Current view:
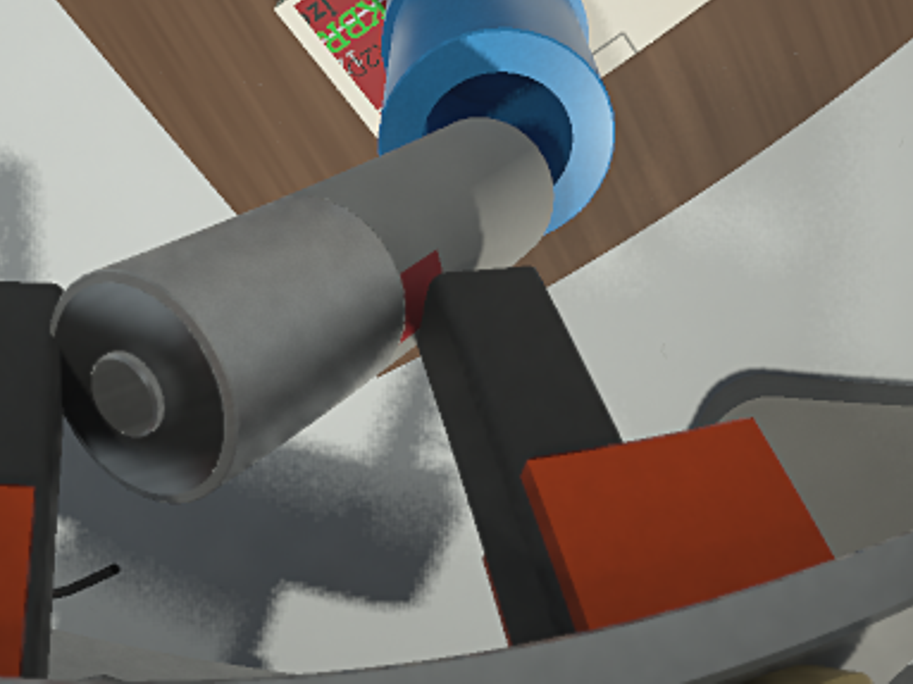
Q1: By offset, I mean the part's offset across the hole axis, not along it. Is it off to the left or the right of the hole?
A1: left
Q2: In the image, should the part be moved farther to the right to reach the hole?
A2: Yes
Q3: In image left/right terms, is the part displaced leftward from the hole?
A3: Yes
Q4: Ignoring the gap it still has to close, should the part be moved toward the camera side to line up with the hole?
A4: Yes
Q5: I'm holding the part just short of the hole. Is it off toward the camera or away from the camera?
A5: It's off away from the camera.
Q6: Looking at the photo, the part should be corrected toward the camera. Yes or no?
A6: Yes
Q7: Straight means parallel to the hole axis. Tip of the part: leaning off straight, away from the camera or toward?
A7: Away
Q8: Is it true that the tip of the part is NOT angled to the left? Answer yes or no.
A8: yes
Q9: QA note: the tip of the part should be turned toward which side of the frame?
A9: Left
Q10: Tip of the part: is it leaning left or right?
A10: Right.
